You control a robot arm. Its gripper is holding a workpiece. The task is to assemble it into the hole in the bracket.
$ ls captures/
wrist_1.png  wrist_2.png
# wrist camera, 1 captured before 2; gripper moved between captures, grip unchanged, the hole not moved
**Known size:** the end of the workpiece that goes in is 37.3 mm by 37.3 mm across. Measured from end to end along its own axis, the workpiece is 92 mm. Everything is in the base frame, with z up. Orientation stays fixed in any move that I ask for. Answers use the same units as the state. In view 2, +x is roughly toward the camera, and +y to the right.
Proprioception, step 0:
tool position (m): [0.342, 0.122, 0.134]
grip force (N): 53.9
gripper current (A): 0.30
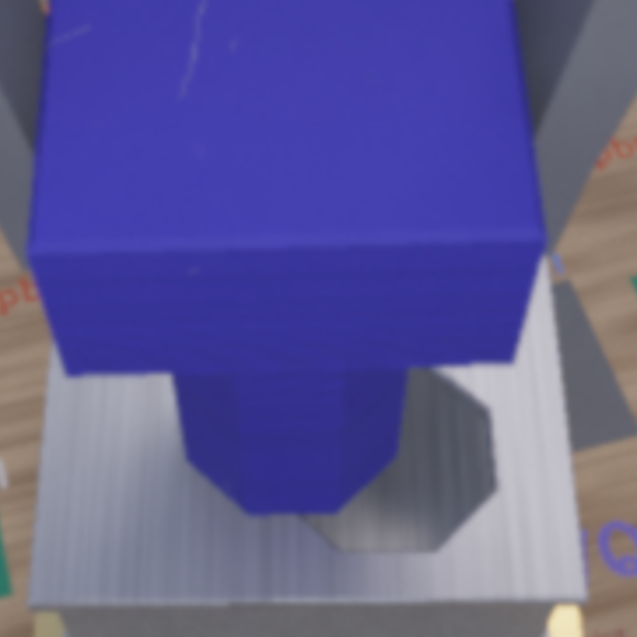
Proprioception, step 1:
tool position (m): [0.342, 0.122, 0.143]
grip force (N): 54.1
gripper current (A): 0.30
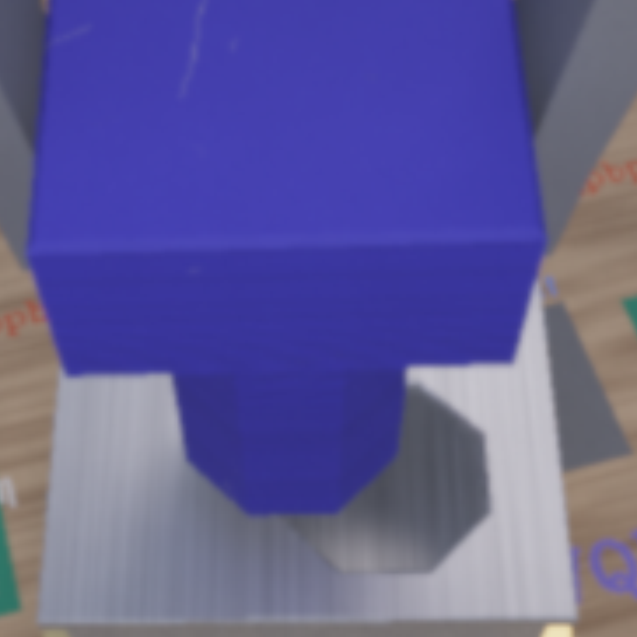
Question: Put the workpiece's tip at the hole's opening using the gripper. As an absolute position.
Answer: [0.348, 0.139, 0.132]
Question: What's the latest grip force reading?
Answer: 54.1 N
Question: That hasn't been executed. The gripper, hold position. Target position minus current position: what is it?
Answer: [0.000, 0.000, 0.000]
